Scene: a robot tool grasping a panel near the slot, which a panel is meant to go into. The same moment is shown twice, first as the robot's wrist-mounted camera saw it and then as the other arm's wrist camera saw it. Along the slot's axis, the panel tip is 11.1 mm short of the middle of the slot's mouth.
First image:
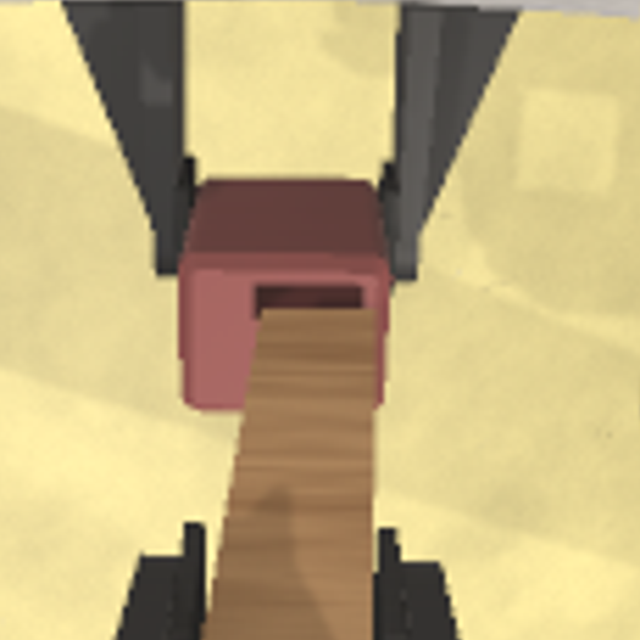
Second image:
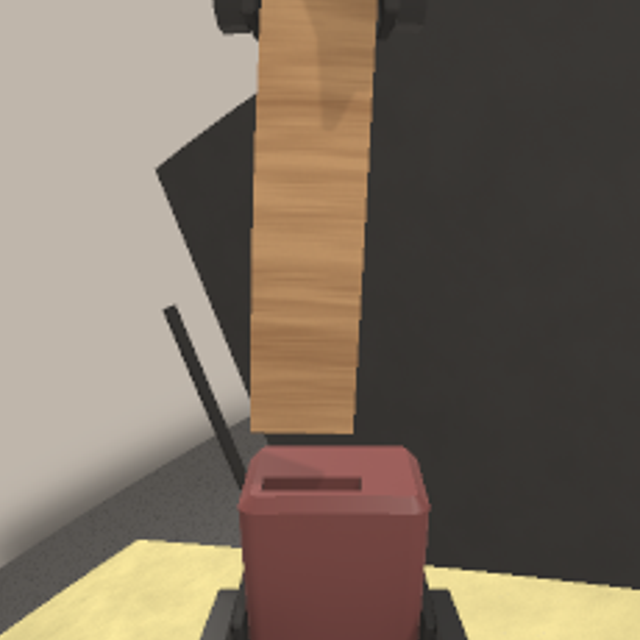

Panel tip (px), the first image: (319, 324)
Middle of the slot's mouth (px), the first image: (308, 301)
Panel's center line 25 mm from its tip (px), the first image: (311, 401)
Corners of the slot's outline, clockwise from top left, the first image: (252, 282), (366, 285), (364, 321), (252, 318)
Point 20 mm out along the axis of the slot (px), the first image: (308, 353)
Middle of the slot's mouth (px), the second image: (311, 483)
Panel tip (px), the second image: (301, 428)
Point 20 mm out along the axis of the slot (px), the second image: (310, 378)
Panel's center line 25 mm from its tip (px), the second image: (306, 286)
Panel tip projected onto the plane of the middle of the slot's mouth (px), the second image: (303, 485)
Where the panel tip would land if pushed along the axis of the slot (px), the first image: (318, 297)

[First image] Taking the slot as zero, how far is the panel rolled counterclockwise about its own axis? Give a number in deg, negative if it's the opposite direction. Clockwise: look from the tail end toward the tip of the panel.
2

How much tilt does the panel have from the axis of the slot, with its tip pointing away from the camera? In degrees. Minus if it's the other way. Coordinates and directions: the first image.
-2

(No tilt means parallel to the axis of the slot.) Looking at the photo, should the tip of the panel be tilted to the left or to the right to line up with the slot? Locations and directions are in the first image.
To the left.

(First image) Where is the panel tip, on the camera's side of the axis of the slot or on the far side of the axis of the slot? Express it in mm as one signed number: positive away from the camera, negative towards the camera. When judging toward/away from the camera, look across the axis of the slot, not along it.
-0.8

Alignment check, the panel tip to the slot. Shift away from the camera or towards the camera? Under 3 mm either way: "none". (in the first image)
none
